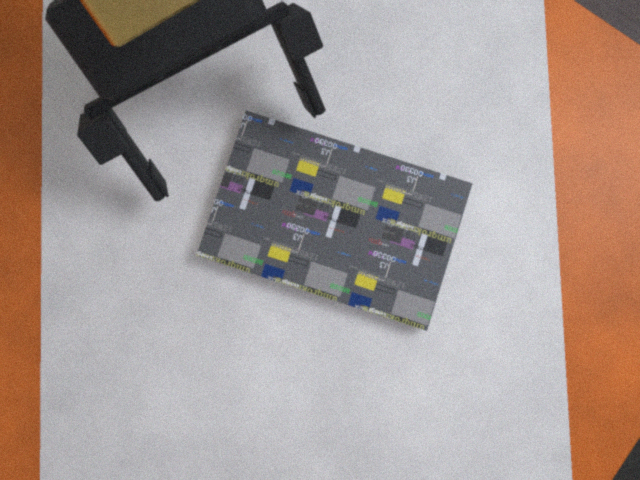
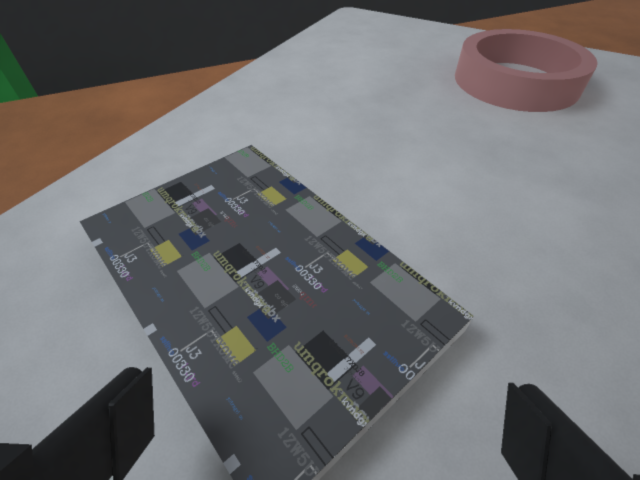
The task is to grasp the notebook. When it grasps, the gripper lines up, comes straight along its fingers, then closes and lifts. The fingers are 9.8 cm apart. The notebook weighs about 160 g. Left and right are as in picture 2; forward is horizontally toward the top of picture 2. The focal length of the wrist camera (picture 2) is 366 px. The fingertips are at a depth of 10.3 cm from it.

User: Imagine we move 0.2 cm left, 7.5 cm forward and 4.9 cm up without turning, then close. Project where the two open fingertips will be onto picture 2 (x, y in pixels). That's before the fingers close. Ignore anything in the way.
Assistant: (168, 107) and (475, 113)

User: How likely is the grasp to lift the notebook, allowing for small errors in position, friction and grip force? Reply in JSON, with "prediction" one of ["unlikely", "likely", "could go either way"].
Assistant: {"prediction": "unlikely"}

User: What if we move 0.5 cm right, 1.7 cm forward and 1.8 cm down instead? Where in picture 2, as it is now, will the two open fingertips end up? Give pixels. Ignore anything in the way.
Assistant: (200, 369) and (482, 381)
